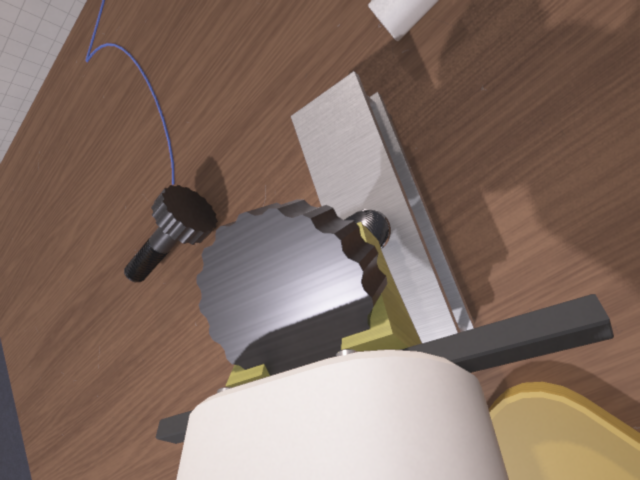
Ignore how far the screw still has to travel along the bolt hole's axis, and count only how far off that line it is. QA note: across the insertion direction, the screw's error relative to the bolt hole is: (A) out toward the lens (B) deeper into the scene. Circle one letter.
A
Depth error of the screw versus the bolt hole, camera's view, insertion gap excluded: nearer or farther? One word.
nearer
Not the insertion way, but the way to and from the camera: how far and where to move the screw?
1.5 mm farther from the camera
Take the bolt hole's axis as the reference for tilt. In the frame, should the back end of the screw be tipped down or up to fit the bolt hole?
up
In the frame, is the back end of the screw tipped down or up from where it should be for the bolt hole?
down
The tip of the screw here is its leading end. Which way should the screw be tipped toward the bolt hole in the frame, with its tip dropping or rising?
dropping
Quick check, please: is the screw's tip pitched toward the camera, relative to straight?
No
